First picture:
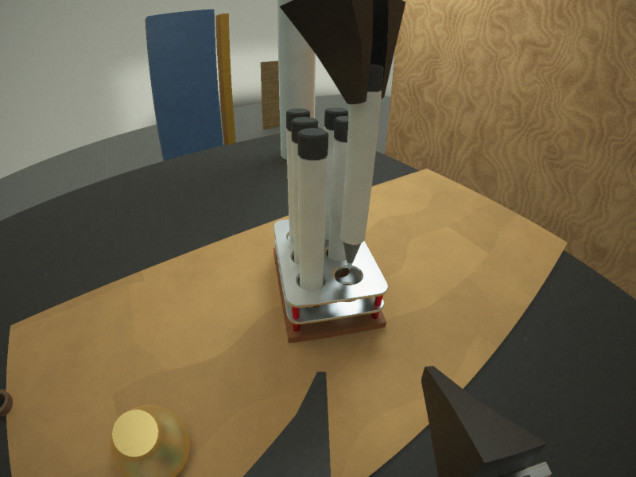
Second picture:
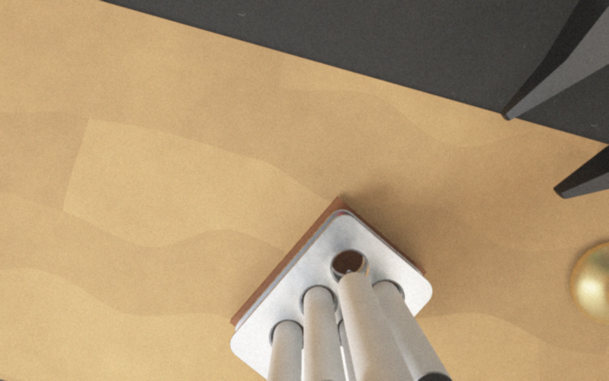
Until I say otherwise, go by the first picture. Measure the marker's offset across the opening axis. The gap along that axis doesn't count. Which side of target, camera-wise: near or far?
Far.
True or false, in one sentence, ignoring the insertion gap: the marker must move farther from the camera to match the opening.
False, it must not move farther from the camera.
